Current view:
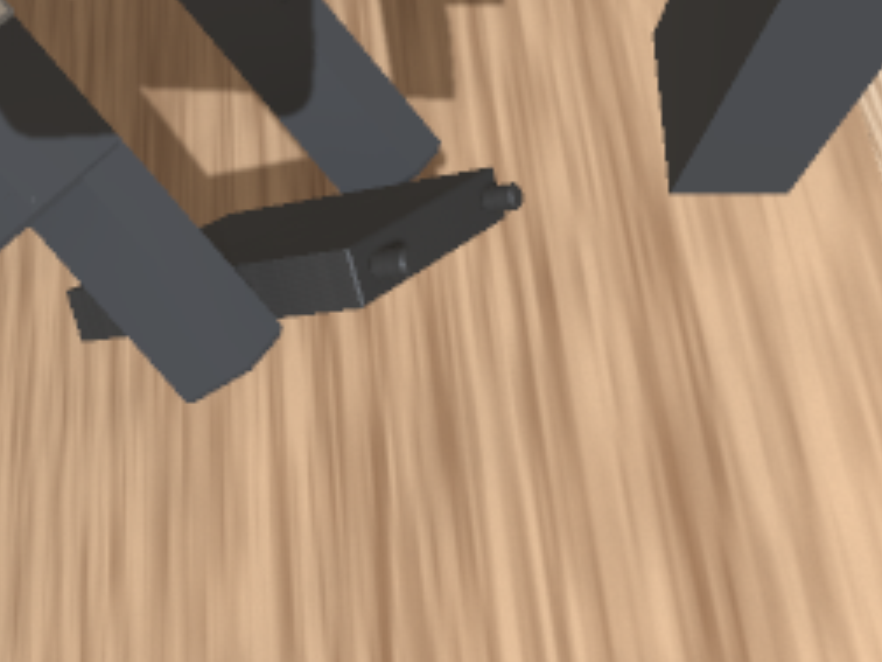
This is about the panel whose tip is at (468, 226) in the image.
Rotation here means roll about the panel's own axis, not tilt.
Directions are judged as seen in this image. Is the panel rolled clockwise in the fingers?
Yes

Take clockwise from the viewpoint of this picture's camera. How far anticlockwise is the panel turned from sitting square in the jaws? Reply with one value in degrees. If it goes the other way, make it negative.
-15

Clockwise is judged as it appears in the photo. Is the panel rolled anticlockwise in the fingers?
No
